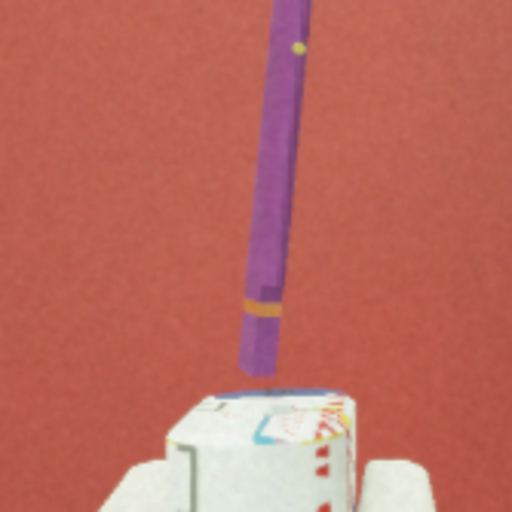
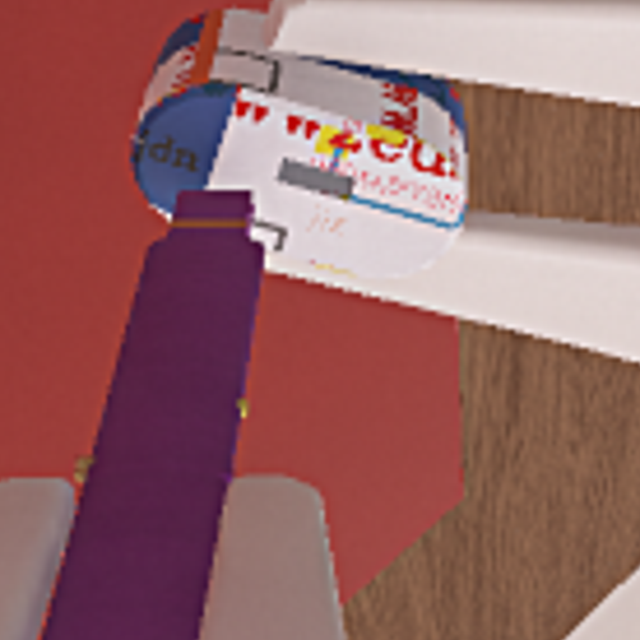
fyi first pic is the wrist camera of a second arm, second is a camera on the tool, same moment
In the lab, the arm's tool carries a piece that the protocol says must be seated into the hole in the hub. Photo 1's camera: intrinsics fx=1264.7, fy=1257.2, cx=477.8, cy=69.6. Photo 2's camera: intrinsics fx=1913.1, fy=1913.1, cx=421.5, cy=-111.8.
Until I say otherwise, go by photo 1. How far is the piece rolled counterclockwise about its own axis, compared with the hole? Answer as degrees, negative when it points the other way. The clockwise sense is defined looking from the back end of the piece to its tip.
19
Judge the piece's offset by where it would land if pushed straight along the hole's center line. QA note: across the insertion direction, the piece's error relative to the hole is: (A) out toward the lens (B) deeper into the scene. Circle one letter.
B
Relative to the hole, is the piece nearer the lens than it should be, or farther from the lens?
Farther
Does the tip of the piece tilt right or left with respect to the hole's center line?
Left
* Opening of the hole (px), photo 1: (281, 409)
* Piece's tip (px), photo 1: (255, 372)
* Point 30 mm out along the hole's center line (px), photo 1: (279, 108)
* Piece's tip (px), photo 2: (216, 200)
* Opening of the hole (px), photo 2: (316, 179)
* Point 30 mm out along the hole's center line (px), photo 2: (289, 383)
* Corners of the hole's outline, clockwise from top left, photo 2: (283, 157), (357, 178), (348, 201), (275, 180)
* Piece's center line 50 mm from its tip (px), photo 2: (145, 540)
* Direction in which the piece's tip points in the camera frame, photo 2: [0.00, -0.31, 0.95]
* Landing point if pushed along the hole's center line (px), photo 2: (220, 184)
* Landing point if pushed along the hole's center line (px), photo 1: (256, 399)
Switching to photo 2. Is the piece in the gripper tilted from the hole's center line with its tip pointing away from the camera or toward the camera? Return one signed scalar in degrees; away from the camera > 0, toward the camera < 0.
6
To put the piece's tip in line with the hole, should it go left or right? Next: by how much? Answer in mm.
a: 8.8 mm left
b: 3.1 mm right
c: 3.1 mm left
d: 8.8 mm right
d
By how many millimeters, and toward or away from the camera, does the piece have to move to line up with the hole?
2.2 mm toward the camera.
